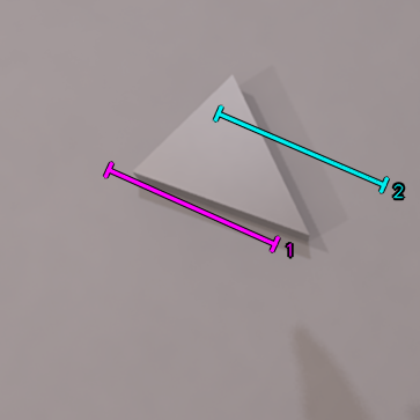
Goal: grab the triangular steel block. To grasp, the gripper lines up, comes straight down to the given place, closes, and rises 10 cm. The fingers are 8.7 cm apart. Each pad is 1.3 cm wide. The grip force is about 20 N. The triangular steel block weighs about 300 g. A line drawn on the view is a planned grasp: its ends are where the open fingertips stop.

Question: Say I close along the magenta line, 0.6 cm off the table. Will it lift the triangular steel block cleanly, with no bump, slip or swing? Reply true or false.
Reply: false
